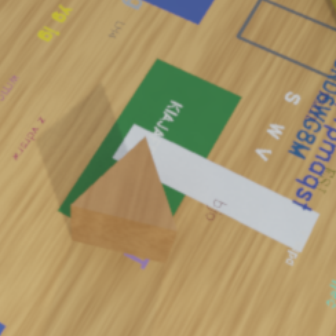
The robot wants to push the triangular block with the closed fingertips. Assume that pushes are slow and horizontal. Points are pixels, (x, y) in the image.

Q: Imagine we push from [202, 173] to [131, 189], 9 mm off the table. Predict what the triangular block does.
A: It slides, and turns counterclockwise by about 35° (seen from above).
